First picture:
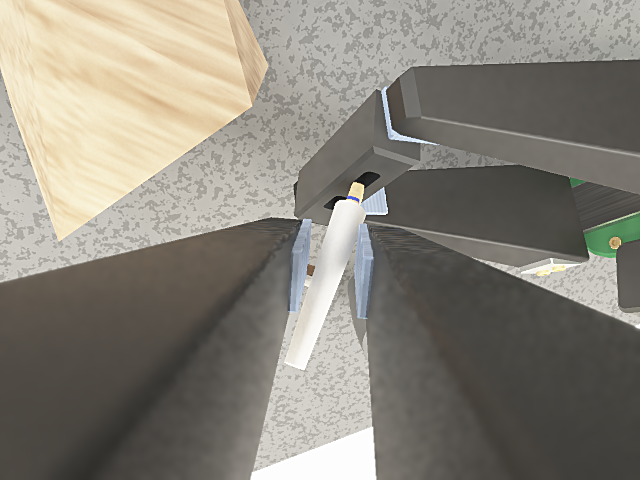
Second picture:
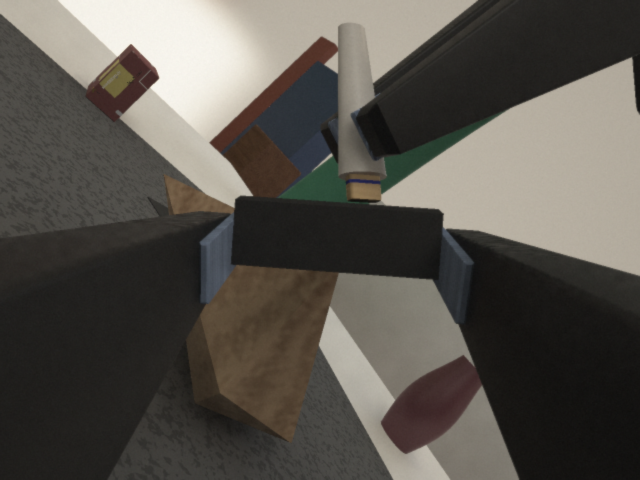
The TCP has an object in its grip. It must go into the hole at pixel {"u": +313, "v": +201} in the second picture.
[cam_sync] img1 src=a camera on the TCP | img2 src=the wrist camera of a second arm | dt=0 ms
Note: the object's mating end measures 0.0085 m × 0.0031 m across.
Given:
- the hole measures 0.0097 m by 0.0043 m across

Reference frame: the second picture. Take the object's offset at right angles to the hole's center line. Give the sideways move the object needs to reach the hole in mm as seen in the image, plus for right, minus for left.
-12.2 mm
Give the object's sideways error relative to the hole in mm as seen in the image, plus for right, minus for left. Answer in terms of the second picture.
+12.2 mm
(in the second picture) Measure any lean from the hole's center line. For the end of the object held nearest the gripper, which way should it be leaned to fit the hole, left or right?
right
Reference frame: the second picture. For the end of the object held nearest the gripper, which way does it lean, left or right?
left
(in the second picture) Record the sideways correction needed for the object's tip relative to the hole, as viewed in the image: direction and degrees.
Left, 8°
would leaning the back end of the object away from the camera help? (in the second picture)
no
